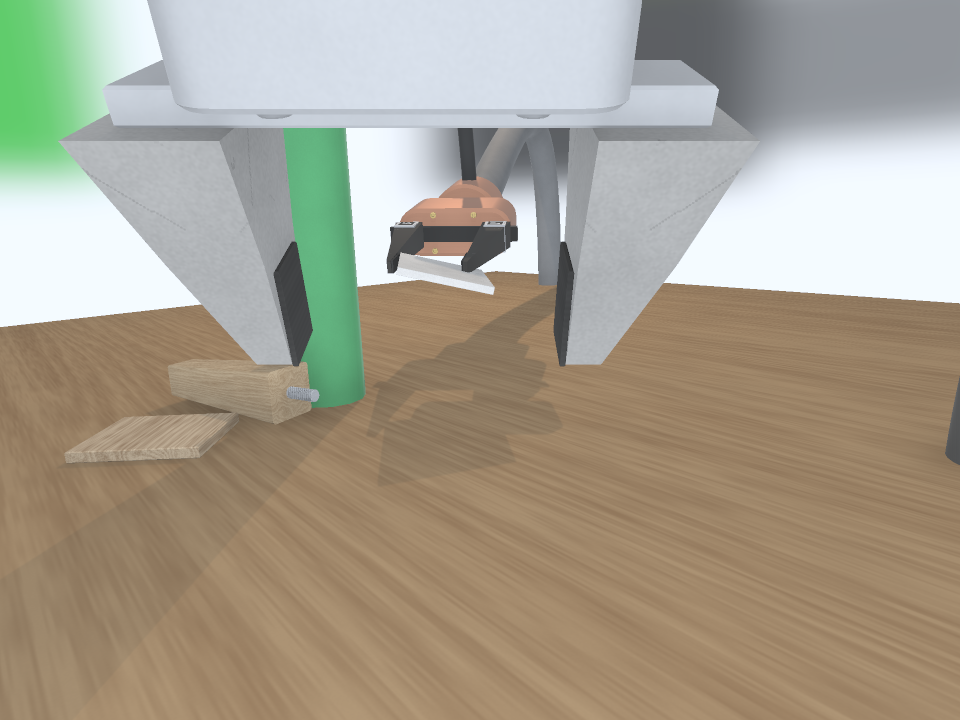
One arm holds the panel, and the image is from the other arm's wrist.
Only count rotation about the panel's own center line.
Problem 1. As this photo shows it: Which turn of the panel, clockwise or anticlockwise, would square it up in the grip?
Anticlockwise

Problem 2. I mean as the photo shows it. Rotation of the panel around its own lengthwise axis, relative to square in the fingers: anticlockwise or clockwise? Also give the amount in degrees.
14° clockwise

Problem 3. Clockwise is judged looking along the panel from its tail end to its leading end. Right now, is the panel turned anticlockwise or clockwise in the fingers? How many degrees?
14° anticlockwise

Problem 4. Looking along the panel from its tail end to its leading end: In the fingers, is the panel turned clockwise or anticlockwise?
Anticlockwise
